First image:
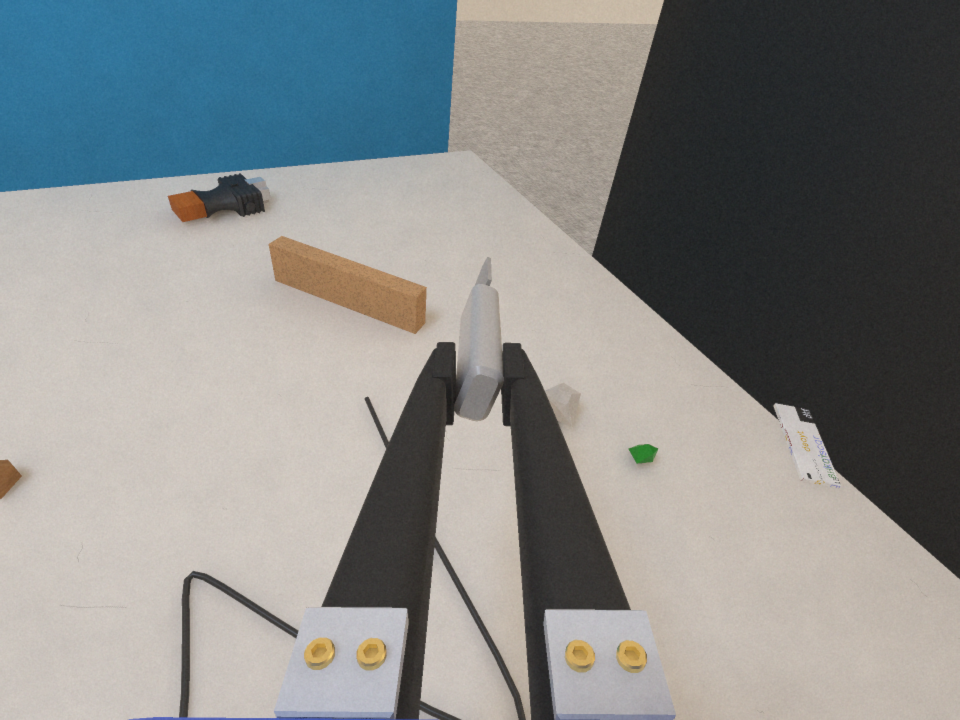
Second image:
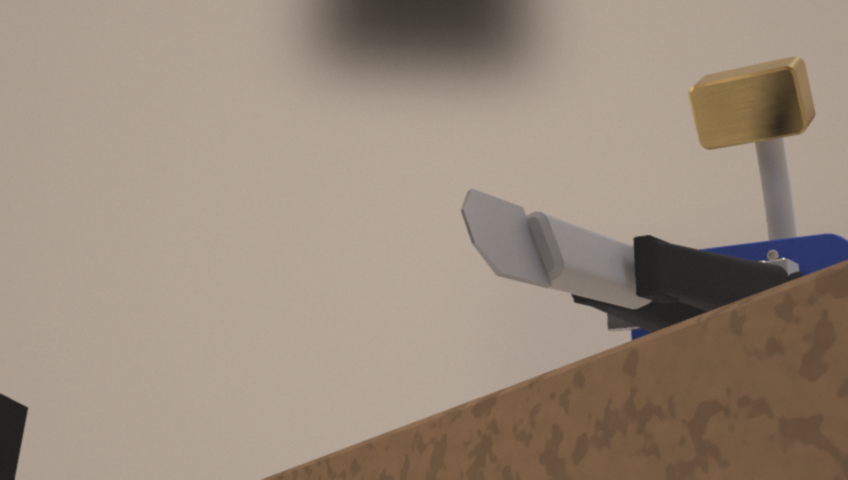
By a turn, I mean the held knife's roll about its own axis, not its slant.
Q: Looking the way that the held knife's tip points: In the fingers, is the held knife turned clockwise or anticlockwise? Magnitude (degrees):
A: clockwise, 20°
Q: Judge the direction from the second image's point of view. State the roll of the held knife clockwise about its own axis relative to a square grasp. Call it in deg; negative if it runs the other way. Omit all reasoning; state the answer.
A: -20
